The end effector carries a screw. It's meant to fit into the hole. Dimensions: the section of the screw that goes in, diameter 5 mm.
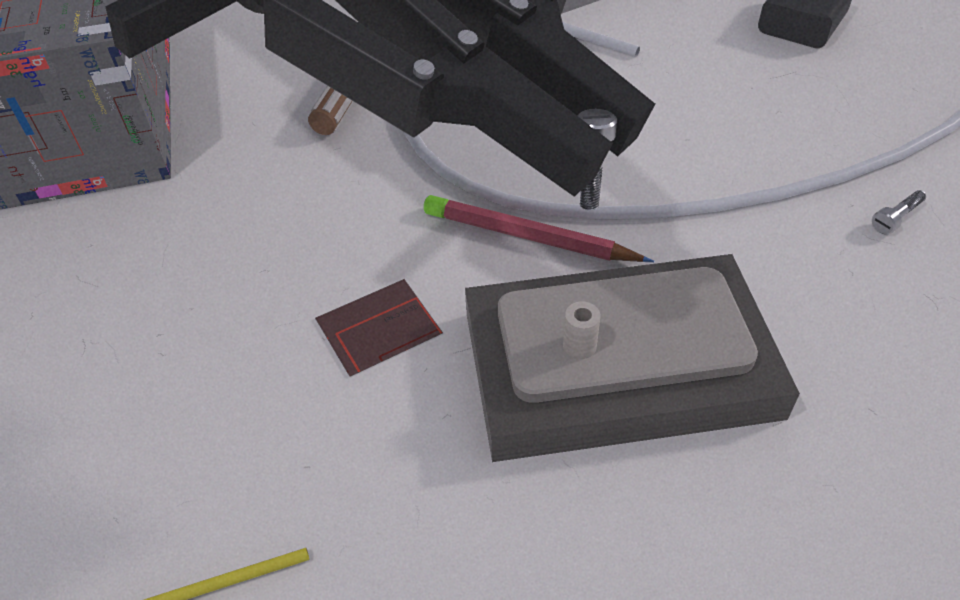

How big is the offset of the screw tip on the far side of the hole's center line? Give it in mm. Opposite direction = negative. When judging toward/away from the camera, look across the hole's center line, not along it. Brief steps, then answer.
Lower end at (589, 205), hole at (582, 314)
Gap along the axis ≈ 45.4 mm
Pushed straight in, it lands at (578, 320)
Its miss has a component of 6.1 px closer to the camera
Scale that way ≈ 2.61 px/mm
Offset = 6.1 / 2.61 = 2.3 mm
=> -2.3
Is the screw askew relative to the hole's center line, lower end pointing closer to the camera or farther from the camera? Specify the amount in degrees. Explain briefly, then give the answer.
If it were straight, the screw would be seen about 48° from end-on
It's seen about 57° from end-on
Its upper end leans 57 - 48 = 9° farther from the camera, so its lower end points closer to the camera
=> Closer, 9°
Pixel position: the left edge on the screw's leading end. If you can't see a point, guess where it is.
(579, 204)
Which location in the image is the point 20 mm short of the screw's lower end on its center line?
(595, 134)
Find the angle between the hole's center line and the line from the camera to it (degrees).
40°
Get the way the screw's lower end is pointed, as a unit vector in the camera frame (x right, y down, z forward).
[0.01, 0.77, 0.64]
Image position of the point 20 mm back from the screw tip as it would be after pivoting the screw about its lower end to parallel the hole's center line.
(595, 141)
